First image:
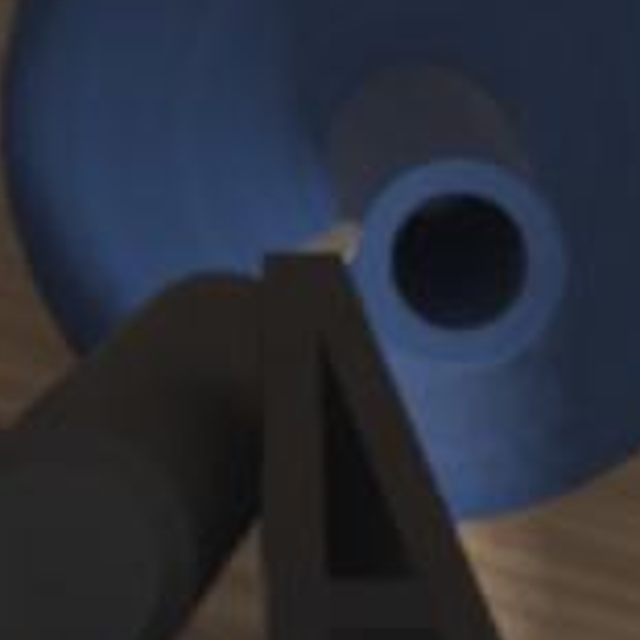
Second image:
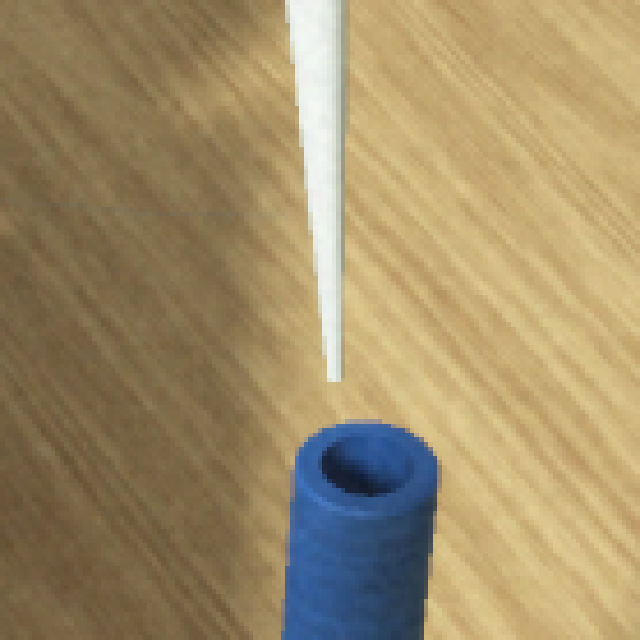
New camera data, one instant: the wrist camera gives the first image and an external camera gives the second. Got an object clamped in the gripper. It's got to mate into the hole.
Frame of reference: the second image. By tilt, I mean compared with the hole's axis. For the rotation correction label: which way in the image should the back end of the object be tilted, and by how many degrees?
Right, 5.9°
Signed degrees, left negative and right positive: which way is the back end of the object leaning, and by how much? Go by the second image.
-5.9°
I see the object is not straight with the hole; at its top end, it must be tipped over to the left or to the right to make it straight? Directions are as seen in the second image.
It must be tipped to the right.
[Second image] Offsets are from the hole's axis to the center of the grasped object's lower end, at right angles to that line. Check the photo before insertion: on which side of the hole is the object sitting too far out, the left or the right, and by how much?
The left, 3.0 mm
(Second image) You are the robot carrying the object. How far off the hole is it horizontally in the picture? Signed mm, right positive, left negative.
-3.0 mm
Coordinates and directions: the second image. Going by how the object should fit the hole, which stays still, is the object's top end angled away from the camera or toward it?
The top end is angled 5.8 degrees away from the camera.
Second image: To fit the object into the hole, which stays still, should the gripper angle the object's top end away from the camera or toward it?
Angle the top end 5.8 degrees toward the camera.
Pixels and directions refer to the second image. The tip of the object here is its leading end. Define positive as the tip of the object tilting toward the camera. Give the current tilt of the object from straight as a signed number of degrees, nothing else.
5.8
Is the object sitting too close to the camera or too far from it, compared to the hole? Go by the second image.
Too far
